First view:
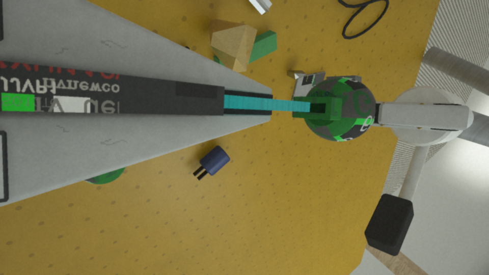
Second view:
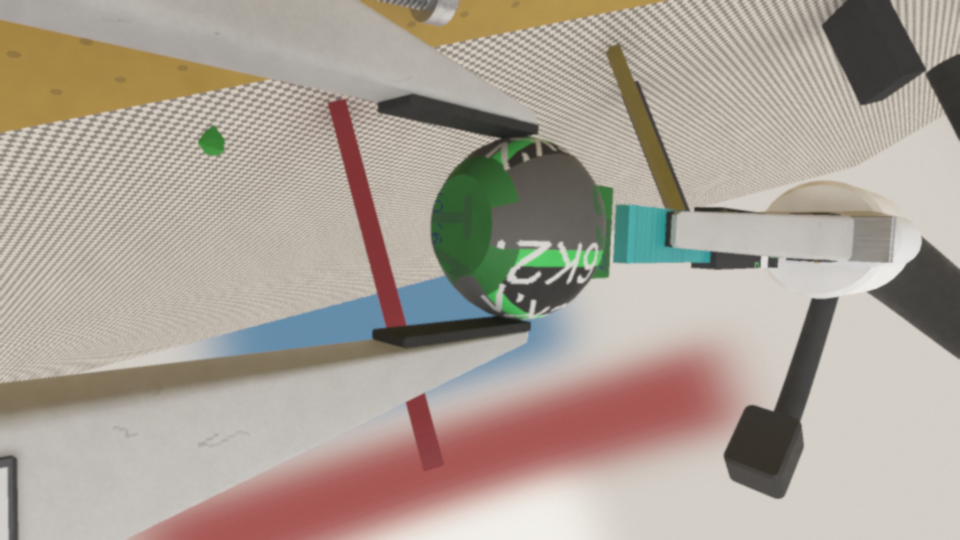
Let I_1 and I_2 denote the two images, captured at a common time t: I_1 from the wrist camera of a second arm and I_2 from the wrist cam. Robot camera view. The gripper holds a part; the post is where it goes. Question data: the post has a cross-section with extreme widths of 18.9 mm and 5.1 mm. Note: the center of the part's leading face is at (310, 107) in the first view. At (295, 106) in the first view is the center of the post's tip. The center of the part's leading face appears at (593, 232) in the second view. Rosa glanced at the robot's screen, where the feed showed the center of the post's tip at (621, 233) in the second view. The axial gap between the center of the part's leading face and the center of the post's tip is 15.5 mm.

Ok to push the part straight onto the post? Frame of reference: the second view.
Yes. It's lined up and straight, so guide it straight on.
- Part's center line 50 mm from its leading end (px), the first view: (349, 110)
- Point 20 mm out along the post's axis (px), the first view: (314, 108)
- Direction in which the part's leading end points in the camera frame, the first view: [-0.71, 0.04, -0.70]
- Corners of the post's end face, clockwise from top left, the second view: (615, 204), (629, 204), (626, 263), (612, 262)
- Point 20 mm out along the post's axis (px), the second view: (584, 232)
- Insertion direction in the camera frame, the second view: [0.72, -0.02, 0.70]
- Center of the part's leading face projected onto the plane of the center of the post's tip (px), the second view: (621, 233)
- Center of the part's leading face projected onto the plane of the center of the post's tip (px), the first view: (295, 106)

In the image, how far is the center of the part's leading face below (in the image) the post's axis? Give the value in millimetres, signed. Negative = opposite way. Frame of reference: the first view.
0.0
